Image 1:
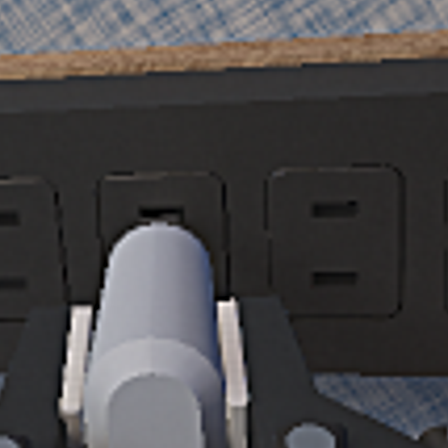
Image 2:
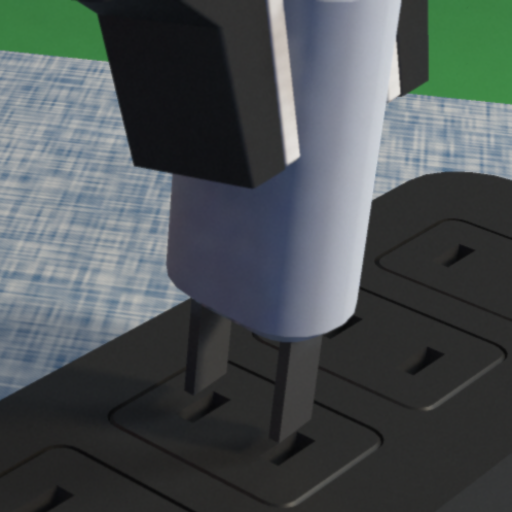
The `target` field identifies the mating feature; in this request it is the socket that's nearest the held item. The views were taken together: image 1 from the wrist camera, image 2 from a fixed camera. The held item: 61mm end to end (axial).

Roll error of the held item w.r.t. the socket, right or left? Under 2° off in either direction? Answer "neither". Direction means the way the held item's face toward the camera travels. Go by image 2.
neither
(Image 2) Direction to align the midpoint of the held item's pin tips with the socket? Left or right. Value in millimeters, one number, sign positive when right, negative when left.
0.0
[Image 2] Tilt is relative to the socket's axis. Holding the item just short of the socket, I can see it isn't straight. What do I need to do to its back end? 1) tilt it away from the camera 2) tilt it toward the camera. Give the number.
1
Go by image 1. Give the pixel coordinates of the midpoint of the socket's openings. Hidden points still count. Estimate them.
[164, 249]
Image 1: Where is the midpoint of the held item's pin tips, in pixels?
[162, 255]
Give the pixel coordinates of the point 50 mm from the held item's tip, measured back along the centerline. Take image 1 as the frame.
[157, 398]
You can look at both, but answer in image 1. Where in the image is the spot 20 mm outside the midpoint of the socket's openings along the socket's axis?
[151, 300]
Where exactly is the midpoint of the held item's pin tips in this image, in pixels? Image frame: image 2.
[246, 407]
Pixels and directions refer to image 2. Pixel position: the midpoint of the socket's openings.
[244, 427]
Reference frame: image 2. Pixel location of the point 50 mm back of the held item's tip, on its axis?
[287, 28]
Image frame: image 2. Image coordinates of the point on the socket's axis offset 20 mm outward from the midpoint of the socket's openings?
[260, 281]
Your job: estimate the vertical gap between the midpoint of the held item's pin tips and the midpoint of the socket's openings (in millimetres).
2.9 mm
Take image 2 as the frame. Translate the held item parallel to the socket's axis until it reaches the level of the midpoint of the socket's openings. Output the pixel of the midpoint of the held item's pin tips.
[244, 427]
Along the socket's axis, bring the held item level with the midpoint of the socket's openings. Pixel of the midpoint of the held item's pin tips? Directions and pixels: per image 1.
[164, 249]
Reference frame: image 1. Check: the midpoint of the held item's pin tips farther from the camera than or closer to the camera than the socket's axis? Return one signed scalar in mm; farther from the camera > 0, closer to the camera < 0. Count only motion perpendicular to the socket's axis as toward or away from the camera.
0.0
